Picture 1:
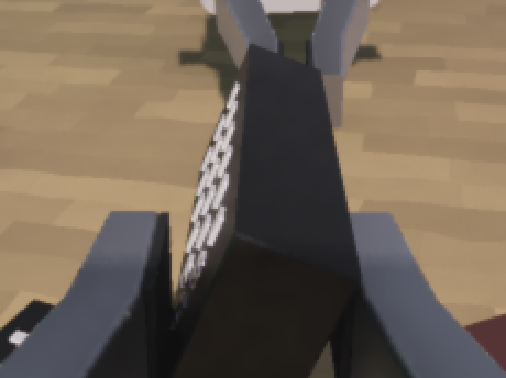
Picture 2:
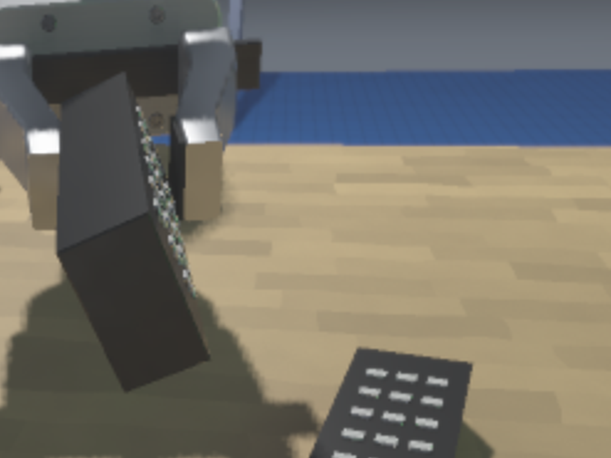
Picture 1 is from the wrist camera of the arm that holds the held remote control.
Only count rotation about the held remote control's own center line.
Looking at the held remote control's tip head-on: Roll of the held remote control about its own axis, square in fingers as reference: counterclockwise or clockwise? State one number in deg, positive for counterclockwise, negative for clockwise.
22
